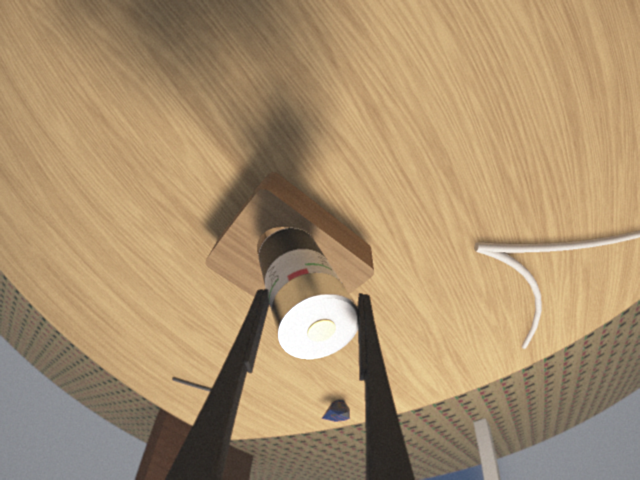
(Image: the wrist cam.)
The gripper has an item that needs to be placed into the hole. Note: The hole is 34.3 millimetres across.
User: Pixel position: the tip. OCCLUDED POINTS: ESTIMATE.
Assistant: (288, 255)

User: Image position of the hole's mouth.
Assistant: (284, 251)

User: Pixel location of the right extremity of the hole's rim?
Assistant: (312, 259)

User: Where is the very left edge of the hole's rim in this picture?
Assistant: (257, 244)

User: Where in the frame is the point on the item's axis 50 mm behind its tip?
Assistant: (313, 312)

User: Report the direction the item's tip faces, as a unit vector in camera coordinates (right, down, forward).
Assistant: [-0.29, -0.42, 0.86]

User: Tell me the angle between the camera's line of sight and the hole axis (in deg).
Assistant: 37.8 degrees

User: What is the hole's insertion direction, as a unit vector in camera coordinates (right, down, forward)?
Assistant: [0.06, -0.56, 0.83]

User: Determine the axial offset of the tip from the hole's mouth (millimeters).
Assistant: 11.7 mm

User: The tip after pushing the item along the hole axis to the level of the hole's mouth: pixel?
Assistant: (291, 243)

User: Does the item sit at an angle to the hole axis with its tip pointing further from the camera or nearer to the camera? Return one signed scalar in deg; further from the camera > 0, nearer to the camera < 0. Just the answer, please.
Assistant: 13.2

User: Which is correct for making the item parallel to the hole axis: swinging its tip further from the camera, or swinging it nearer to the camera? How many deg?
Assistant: Nearer, 13.2 degrees

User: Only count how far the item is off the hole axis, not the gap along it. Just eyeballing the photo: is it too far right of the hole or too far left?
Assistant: It's too far right.

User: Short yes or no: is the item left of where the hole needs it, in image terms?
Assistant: No

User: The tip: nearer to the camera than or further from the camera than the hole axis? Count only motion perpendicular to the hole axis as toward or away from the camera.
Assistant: Nearer

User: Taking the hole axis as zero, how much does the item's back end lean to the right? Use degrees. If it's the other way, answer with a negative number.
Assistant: 17.7

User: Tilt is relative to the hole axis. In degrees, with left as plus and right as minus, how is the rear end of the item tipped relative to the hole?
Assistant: -17.7°
